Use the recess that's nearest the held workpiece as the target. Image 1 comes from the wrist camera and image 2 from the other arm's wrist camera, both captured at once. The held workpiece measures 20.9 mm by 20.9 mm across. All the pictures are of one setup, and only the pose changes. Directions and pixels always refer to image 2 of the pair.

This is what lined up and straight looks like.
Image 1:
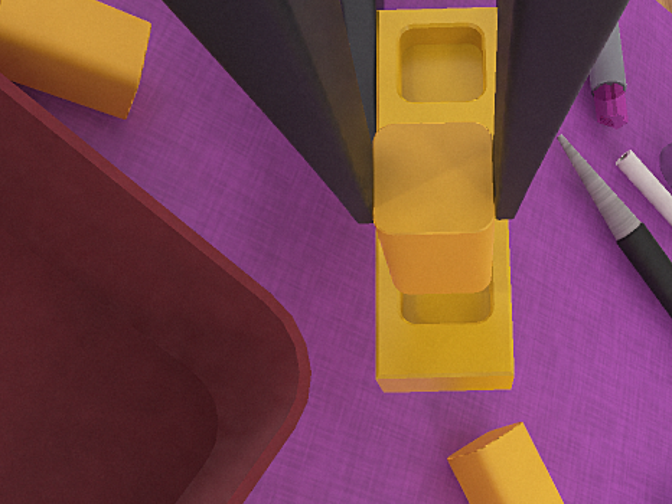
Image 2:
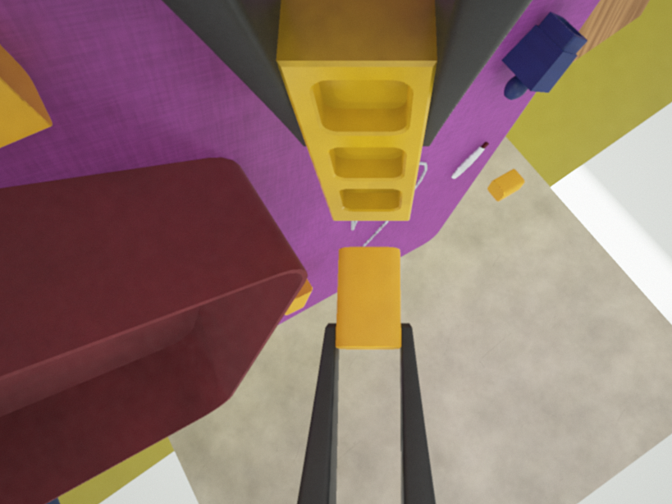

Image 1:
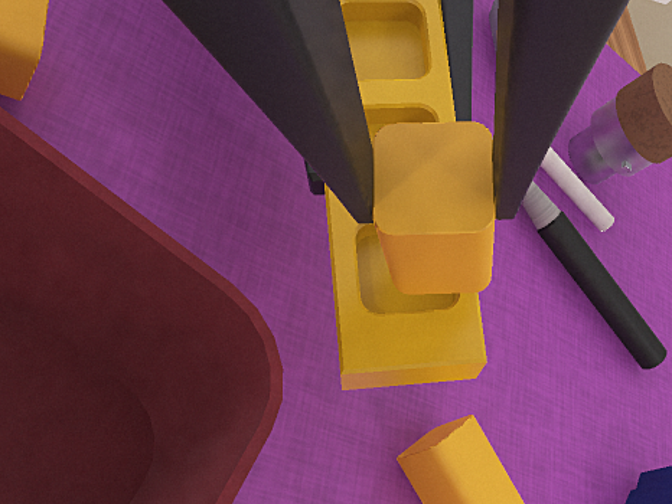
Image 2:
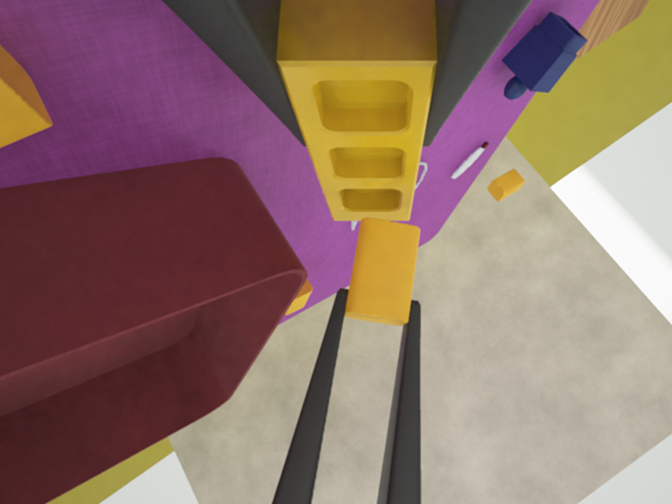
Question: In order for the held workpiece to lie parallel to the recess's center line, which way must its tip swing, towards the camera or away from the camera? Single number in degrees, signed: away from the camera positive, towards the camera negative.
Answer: 0
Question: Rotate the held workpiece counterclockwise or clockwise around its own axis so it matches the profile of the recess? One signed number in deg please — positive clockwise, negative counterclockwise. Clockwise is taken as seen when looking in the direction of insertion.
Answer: -5
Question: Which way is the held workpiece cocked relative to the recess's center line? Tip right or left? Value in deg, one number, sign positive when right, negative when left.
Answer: 9
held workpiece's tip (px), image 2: (388, 230)
